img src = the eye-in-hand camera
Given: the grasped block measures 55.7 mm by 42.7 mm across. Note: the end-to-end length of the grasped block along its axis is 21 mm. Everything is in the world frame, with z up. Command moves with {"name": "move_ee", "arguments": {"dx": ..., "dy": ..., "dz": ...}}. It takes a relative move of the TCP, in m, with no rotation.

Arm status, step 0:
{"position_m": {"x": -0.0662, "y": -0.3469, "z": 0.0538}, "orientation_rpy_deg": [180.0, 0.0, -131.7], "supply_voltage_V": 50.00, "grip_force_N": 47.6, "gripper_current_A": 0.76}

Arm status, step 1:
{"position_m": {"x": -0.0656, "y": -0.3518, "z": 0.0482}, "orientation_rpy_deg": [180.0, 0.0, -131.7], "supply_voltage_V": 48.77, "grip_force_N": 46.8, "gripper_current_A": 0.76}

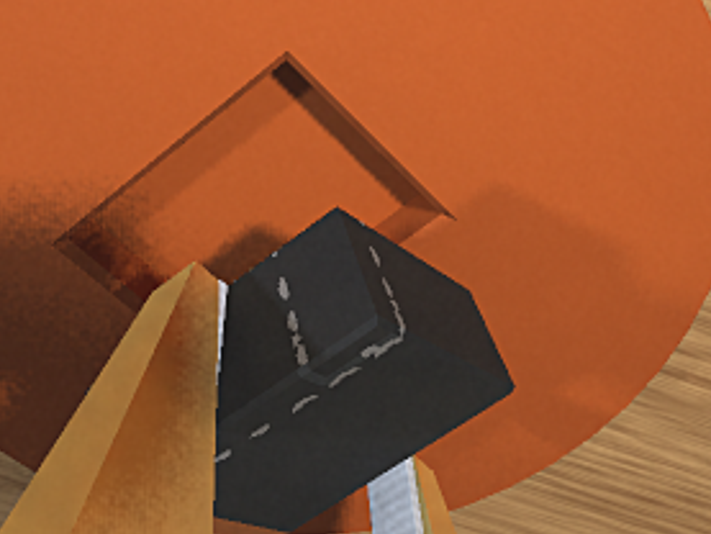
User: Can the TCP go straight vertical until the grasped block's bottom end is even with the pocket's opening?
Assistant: {"name": "move_ee", "arguments": {"dx": 0.0000, "dy": 0.0000, "dz": -0.0199}}
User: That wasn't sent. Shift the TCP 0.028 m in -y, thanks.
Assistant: {"name": "move_ee", "arguments": {"dx": 0.0000, "dy": -0.0280, "dz": 0.0000}}
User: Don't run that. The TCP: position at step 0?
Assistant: {"x": -0.0662, "y": -0.3469, "z": 0.0538}
